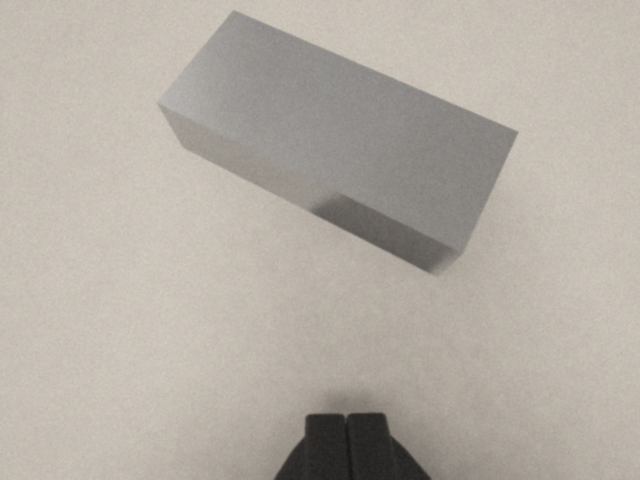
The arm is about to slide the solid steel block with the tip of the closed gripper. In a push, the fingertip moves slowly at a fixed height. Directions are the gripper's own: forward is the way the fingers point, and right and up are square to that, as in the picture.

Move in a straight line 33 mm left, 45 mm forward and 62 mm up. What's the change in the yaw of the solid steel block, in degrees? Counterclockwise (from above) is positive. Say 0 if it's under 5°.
-15
